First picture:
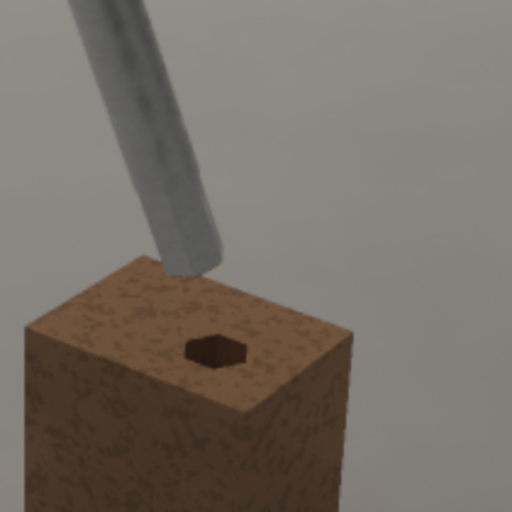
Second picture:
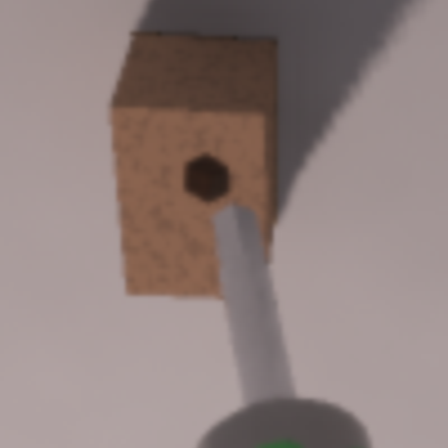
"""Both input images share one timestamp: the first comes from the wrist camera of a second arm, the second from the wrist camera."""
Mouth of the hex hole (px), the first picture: (215, 351)
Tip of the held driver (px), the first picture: (196, 263)
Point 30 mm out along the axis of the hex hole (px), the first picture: (228, 93)
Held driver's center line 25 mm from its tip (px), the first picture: (121, 45)
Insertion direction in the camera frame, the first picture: [-0.11, 0.86, 0.50]
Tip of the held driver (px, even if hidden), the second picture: (234, 221)
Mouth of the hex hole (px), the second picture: (206, 178)
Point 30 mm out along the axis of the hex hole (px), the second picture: (186, 285)
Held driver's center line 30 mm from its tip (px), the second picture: (267, 388)
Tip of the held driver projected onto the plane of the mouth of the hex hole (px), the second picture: (240, 178)
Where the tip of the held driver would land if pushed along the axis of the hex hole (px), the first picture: (191, 370)
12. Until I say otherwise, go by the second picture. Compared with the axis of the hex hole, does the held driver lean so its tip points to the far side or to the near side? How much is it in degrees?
Near side, 12°
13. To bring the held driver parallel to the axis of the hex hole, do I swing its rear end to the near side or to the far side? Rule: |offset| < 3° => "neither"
Near side
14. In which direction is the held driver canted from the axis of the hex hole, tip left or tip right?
Left
